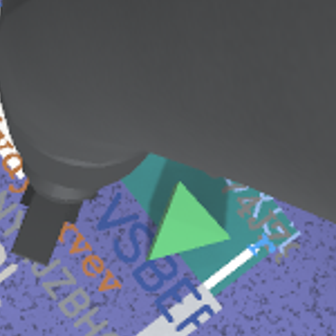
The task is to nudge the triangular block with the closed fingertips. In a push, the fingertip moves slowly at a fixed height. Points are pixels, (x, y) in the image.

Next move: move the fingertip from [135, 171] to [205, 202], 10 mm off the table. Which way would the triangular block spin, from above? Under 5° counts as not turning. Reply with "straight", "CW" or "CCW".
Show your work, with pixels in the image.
In the image, it goes mostly right.
The center of mass is at [183, 227].
The push's line passes above the center of mass.
Pushing right, above the center of mass, turns it clockwise.
Answer: CW
